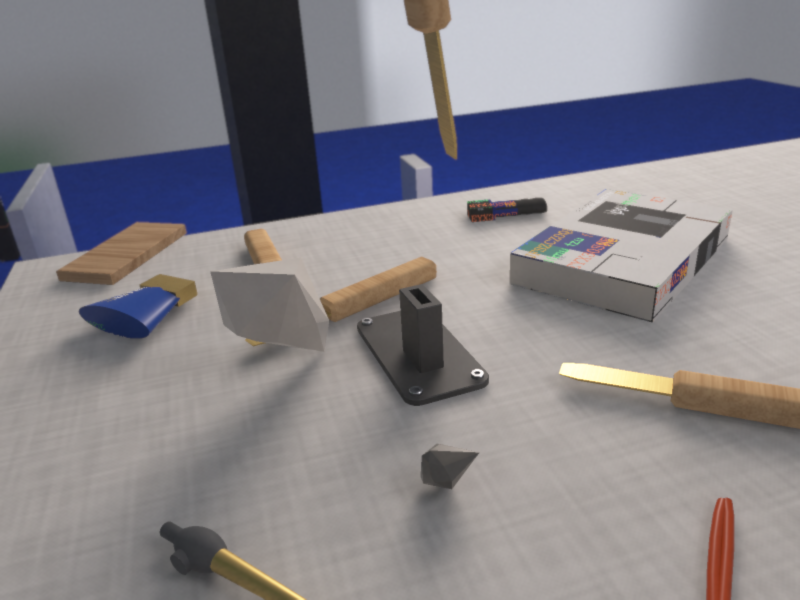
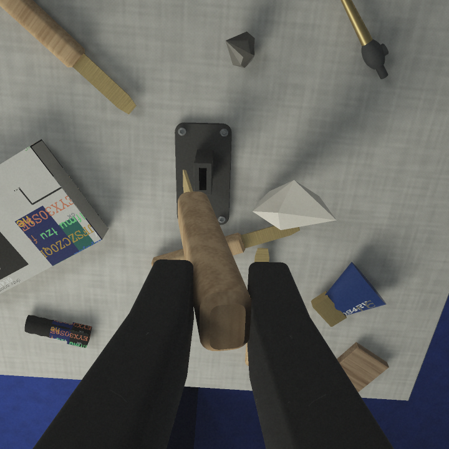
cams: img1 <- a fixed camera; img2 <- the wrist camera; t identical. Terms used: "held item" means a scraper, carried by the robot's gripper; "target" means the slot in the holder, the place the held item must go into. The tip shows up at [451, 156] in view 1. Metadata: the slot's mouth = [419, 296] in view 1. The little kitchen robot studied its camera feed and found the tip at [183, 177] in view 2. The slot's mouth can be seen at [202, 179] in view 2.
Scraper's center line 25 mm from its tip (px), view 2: [188, 193]
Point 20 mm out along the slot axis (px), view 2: [201, 190]
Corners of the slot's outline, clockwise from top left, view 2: [199, 167], [206, 168], [206, 190], [199, 190]

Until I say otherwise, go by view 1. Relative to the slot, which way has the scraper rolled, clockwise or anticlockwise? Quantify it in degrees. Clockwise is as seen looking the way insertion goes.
0°

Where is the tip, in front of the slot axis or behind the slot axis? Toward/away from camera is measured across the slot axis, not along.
In front

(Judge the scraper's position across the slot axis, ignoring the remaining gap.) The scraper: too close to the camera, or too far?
Too close

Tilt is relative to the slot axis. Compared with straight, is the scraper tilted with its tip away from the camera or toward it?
It's tilted with its tip away from the camera.
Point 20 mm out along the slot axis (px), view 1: [417, 254]

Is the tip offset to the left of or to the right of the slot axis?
Right
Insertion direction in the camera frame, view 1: [0.06, 0.89, 0.46]
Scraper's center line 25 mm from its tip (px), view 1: [440, 88]
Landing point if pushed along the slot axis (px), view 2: [193, 142]

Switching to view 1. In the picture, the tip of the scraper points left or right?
right

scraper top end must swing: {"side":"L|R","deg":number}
{"side":"R","deg":8}
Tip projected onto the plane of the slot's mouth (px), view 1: [454, 316]

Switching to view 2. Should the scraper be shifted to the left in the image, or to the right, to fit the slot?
It should be shifted to the right.

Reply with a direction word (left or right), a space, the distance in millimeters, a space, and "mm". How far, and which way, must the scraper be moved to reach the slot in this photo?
right 10.6 mm
